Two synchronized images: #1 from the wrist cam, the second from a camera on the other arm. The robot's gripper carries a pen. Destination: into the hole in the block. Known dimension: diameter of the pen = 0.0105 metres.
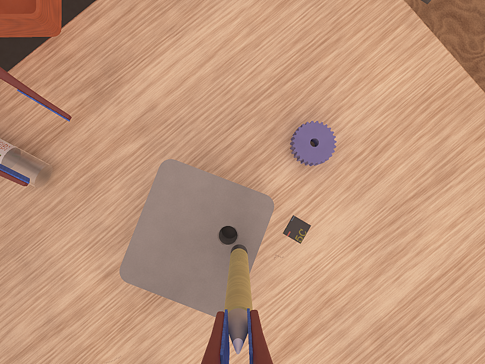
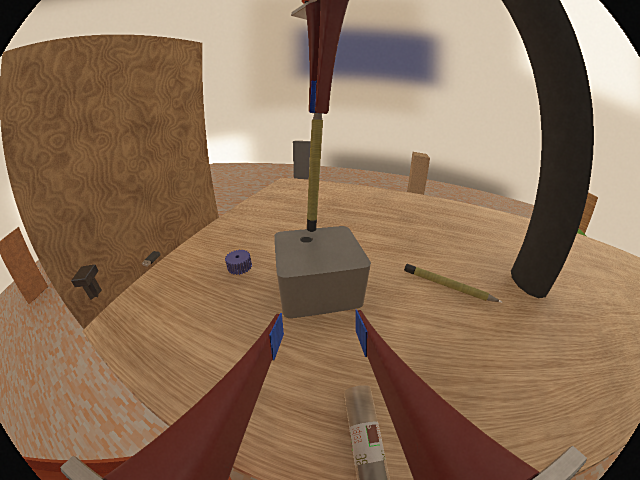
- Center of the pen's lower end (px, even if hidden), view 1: [239, 252]
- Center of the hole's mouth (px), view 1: [227, 235]
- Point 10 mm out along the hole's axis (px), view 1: [227, 236]
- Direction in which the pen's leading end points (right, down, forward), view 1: [0.00, -0.03, 1.00]
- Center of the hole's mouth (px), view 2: [306, 239]
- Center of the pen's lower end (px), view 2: [311, 230]
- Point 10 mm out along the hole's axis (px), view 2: [306, 230]
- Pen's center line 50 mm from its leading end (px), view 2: [313, 184]
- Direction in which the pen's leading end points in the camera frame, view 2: [-0.06, 0.87, 0.49]
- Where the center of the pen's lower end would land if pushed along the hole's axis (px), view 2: [311, 233]
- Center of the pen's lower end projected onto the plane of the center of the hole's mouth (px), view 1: [239, 251]
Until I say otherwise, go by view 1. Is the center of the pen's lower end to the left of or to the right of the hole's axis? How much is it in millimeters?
Right, 7.2 mm
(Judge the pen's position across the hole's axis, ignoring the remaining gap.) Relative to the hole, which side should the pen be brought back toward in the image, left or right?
Left
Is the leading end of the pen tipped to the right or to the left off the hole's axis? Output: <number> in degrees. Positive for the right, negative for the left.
-0.1
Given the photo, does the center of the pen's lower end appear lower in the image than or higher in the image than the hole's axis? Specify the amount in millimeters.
Lower, 10.2 mm
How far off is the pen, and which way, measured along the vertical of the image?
10.2 mm toward the bottom
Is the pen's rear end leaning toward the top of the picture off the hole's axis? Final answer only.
No
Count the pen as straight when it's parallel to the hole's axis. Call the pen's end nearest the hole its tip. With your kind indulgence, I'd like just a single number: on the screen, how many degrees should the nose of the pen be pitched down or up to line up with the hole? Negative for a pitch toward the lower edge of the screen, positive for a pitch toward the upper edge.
-3.8°
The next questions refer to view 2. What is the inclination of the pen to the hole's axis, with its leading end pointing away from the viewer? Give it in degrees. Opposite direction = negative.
-2.0
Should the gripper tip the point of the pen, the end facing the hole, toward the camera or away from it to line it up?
Away from it
